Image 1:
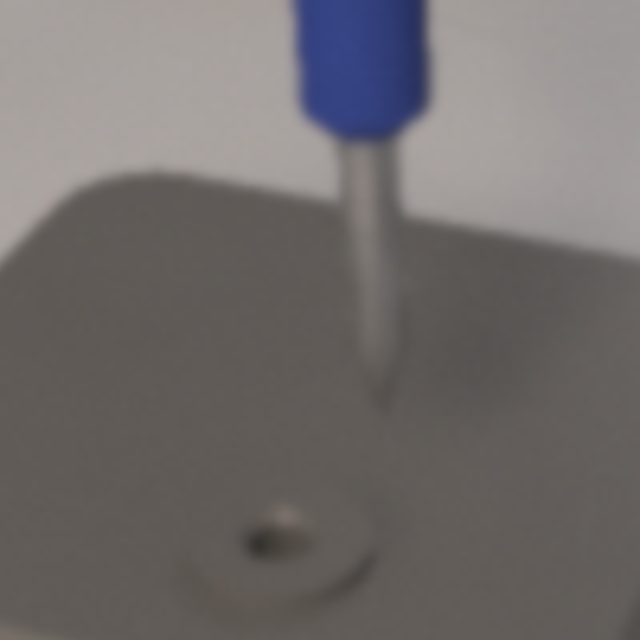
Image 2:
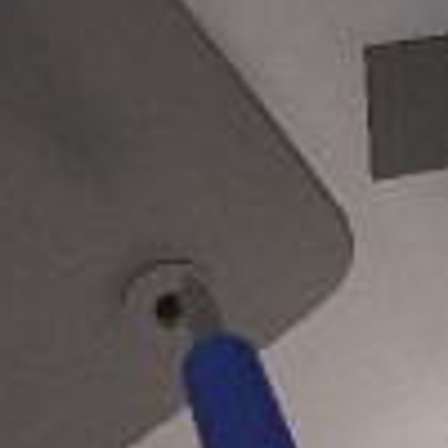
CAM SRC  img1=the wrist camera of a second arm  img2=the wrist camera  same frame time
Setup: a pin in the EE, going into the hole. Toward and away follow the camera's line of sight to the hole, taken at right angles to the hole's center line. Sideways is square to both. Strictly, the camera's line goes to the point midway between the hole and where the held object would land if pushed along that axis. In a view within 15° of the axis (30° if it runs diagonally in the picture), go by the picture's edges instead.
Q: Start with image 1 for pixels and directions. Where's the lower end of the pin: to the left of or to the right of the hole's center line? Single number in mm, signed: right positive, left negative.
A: 9.2
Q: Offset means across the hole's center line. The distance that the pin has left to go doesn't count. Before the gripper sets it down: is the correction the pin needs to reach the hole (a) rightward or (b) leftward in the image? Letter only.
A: b
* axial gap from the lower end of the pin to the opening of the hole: 9.0 mm
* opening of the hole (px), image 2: [171, 309]
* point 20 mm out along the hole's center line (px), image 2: [197, 369]
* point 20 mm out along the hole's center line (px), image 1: [267, 342]
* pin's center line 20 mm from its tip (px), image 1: [371, 207]
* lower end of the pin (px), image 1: [381, 414]
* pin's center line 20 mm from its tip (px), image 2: [208, 335]
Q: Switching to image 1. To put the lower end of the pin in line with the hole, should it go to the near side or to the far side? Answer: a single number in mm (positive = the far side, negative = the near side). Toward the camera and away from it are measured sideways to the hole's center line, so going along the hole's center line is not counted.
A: -4.5
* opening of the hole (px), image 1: [278, 535]
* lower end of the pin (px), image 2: [186, 274]
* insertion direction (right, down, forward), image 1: [0.03, 0.82, 0.57]
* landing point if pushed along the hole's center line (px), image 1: [383, 498]
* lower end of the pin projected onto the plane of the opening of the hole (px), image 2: [175, 251]
